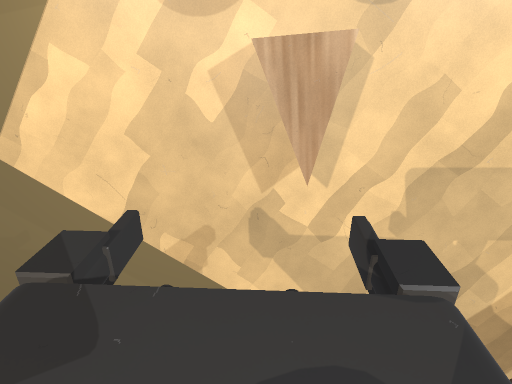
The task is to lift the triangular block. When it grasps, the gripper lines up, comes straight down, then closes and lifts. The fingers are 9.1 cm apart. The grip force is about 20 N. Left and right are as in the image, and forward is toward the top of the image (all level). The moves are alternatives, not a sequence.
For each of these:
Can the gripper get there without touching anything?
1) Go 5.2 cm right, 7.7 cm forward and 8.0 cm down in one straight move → No
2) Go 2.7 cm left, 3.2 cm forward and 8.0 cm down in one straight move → No
